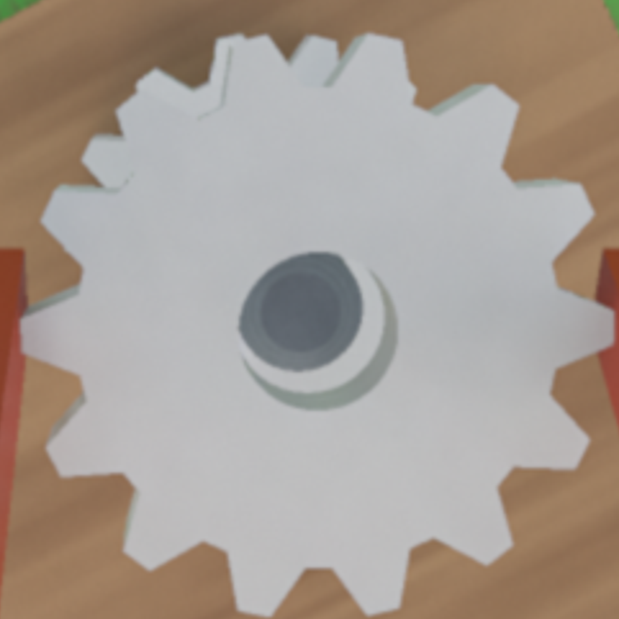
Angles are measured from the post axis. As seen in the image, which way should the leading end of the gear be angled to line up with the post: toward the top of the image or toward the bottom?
top
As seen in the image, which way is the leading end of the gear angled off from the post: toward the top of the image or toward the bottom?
bottom
